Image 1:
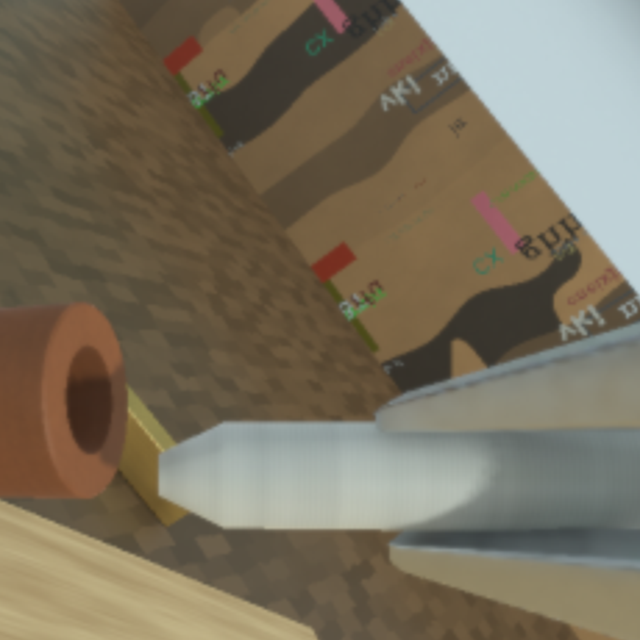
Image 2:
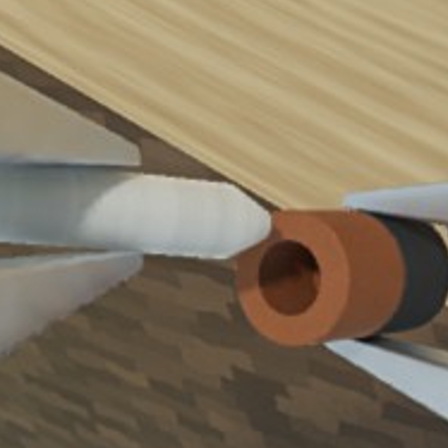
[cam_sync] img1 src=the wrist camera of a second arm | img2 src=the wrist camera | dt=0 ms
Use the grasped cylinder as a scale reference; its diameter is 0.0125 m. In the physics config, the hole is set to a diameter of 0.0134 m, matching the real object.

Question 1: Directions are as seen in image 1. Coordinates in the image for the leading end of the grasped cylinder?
[159, 475]

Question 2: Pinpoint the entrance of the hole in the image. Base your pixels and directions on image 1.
[89, 400]

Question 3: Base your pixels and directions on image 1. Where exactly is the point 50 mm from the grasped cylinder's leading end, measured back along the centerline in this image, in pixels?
[616, 476]

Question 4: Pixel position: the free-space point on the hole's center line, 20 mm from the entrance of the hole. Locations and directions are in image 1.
[251, 394]

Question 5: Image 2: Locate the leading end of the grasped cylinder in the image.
[262, 224]

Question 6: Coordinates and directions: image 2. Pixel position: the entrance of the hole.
[288, 278]

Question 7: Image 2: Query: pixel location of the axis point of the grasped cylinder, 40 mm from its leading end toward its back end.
[42, 203]

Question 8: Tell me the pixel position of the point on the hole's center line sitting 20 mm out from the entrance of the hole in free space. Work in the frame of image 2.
[216, 282]

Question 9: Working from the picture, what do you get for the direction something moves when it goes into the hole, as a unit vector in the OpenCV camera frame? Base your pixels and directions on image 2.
[0.68, 0.00, 0.73]

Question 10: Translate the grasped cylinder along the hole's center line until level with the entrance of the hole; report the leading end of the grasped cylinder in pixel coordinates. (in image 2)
[290, 224]

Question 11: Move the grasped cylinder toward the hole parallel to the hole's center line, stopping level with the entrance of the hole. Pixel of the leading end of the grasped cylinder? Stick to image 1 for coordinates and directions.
[96, 475]

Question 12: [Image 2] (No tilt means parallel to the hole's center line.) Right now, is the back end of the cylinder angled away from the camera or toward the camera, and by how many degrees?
Away from the camera, 19.3 degrees

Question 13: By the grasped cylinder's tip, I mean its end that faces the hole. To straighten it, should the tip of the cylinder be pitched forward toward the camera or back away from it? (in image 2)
The tip should be pitched back away from the camera.

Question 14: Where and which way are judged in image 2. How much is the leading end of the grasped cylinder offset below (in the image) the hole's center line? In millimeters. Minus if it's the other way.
-9.3

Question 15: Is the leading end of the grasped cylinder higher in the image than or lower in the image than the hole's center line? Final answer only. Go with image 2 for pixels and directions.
higher

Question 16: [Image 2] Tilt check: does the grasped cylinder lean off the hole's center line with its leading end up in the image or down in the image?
down

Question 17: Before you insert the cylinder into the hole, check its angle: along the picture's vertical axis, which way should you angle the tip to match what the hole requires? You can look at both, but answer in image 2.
Up

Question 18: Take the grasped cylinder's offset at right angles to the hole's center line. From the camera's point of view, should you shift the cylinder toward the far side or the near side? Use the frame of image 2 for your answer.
The far side

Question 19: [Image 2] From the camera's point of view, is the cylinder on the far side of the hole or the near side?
The near side

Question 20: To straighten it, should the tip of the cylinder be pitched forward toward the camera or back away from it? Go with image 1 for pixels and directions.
The tip should be pitched back away from the camera.
